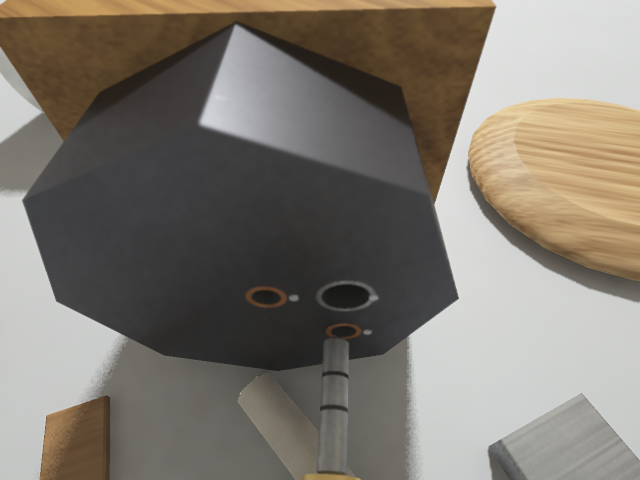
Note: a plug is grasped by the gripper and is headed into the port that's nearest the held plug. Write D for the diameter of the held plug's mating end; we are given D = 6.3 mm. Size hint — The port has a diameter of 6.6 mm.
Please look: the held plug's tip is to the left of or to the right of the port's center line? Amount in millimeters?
1.9 mm left
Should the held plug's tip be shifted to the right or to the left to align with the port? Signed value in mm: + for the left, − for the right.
-1.9
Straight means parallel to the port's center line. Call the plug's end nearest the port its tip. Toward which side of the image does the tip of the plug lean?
Right
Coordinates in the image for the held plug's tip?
(336, 339)
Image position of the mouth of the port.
(343, 331)
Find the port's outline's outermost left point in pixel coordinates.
(330, 331)
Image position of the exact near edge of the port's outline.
(343, 325)
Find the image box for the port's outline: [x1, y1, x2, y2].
[330, 325, 356, 336]
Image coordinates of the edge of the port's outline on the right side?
(356, 331)
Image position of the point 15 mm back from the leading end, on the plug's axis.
(334, 401)
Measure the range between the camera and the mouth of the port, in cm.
9.8 cm
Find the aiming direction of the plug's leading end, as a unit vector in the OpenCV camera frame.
[0.06, -0.78, 0.62]
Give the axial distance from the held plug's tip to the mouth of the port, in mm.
1.9
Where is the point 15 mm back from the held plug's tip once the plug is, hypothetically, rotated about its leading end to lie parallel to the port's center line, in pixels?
(337, 401)
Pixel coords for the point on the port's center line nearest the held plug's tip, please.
(343, 338)
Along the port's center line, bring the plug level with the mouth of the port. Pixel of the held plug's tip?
(336, 333)
